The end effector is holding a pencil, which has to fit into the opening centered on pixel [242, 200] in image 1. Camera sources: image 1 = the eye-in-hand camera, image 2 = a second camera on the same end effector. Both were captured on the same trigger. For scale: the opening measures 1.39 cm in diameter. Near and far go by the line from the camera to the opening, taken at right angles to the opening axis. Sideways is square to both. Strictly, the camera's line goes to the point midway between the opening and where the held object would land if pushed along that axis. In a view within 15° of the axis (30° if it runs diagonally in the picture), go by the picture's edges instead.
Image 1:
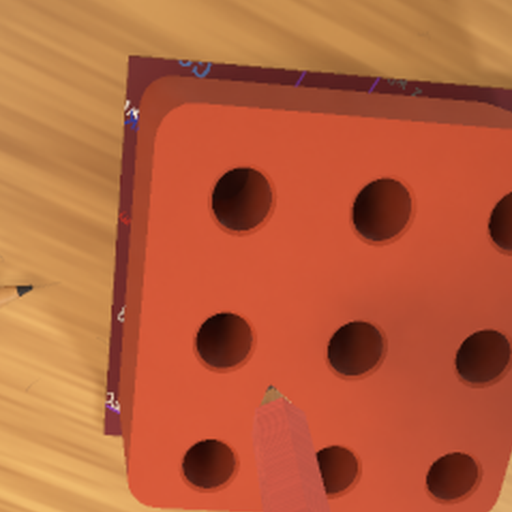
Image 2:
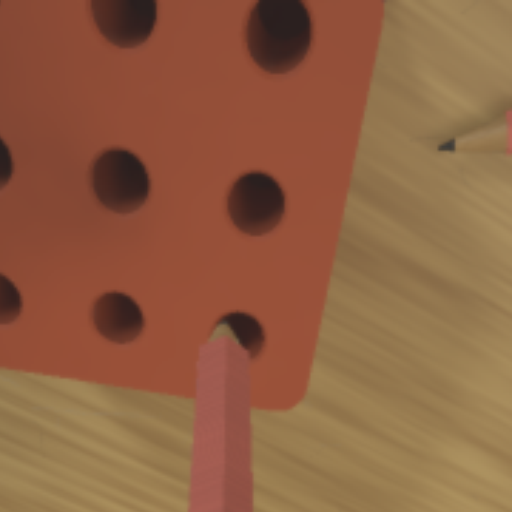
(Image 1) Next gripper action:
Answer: Tilt the pencil's back end 5 degrees to the right, pivoting on its leading end. Move the pencil 13.9 mm to the right and 22.7 mm toward the viewer. Then slide it straight in.
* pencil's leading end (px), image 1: [270, 387]
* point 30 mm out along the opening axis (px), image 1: [263, 229]
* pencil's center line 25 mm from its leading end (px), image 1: [281, 438]
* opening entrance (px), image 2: [238, 339]
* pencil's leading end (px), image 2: [223, 322]
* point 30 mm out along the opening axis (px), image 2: [228, 395]
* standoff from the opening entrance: 49.6 mm
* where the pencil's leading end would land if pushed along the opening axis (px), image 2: [242, 233]
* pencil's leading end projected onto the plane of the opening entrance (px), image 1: [237, 316]
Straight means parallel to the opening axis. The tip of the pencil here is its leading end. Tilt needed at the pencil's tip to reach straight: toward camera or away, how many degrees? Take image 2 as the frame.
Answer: Toward, 2°
